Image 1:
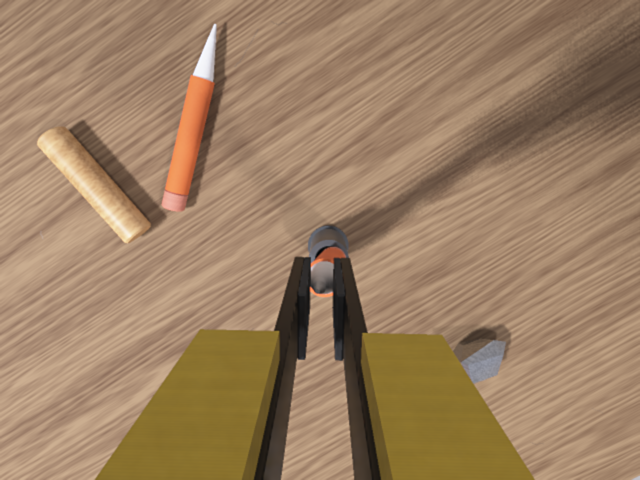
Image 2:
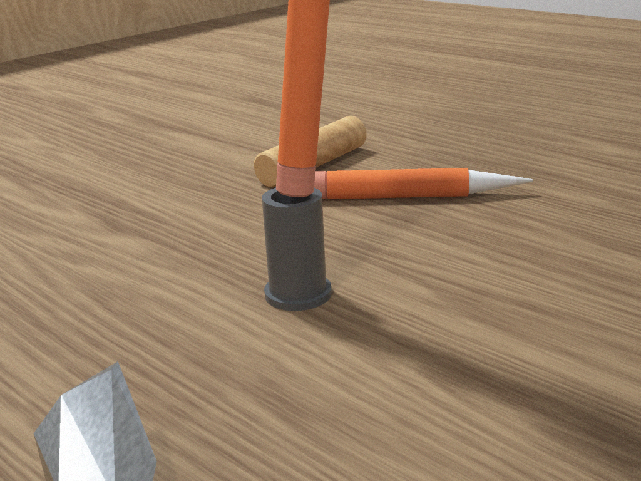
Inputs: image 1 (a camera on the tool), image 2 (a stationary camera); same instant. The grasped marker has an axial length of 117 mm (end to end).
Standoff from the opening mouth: 2.4 mm
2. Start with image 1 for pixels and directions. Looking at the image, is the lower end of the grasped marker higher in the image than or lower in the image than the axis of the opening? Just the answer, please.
Higher
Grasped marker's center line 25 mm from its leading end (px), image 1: (331, 263)
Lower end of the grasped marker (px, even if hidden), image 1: (333, 259)
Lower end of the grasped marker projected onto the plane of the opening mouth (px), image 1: (333, 258)
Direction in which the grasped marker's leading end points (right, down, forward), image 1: [0.07, -0.04, 1.00]
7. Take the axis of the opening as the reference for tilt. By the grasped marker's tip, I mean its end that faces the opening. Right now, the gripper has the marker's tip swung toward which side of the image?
Right
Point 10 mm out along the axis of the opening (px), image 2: (290, 171)
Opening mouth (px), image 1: (328, 259)
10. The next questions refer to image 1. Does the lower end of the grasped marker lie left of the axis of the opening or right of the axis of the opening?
Right
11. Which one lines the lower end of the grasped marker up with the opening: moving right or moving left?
Left
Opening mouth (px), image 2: (291, 195)
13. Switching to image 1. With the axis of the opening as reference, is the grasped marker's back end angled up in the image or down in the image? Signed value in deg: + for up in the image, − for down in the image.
8
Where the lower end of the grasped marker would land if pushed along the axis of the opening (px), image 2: (295, 197)
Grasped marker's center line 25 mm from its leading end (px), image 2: (299, 128)
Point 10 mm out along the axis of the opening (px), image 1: (328, 263)
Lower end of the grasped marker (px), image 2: (294, 192)
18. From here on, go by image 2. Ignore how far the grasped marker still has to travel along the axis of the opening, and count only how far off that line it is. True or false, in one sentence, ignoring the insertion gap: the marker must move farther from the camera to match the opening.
True, it must move farther from the camera.
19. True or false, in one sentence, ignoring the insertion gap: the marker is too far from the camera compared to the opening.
False, it is not too far from the camera.
